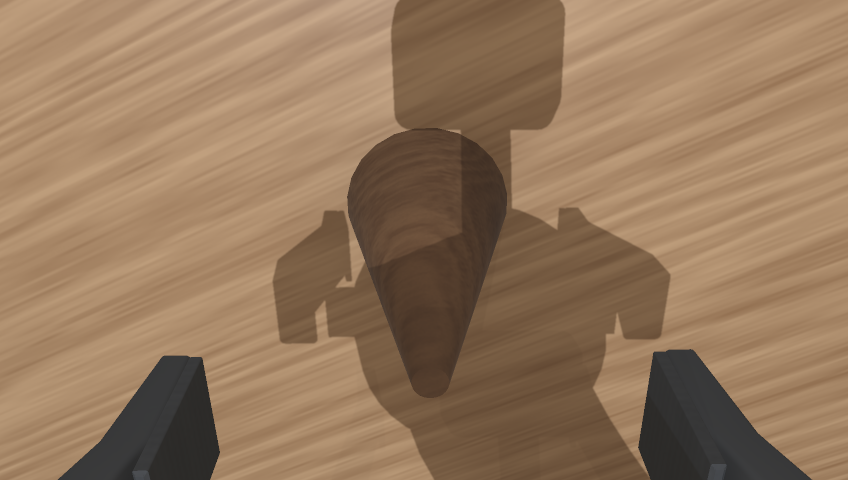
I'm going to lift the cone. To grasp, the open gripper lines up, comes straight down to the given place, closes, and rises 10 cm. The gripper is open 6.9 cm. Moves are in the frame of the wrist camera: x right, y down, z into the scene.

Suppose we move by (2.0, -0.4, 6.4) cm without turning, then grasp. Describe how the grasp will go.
It's held firmly, and lifts cleanly.
